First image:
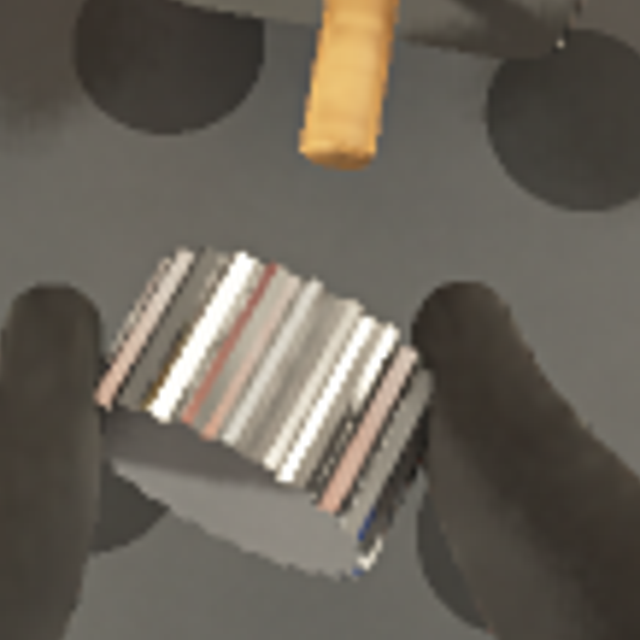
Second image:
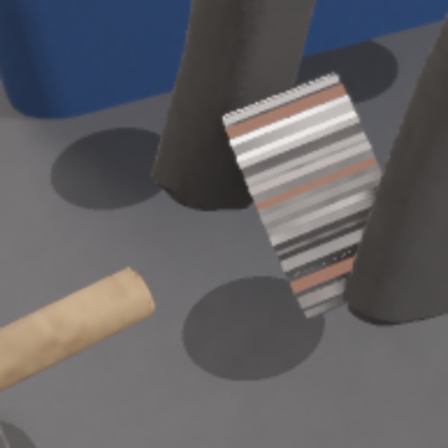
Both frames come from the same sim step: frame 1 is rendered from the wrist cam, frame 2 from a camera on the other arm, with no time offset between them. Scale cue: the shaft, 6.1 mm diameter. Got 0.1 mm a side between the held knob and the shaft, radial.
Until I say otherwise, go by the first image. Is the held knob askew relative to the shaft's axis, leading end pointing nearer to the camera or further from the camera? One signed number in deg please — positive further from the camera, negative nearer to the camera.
12
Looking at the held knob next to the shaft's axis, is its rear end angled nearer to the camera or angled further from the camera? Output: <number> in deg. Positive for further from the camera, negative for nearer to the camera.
-12
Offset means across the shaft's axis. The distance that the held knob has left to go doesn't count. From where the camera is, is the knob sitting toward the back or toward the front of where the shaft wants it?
front
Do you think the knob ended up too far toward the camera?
Yes
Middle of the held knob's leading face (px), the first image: [300, 345]
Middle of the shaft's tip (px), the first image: [335, 159]
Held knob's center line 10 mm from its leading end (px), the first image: [242, 451]
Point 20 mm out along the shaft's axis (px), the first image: [294, 395]
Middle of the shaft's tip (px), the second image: [142, 290]
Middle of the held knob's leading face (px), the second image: [266, 219]
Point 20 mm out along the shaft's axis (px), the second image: [294, 216]
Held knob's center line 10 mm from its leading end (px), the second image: [345, 187]
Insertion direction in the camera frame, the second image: [-0.77, 0.44, -0.45]
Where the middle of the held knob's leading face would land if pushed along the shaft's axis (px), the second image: [140, 279]
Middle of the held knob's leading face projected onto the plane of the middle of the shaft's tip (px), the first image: [333, 152]
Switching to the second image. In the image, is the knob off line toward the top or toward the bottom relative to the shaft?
Toward the top
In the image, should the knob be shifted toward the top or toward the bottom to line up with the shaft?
Toward the bottom
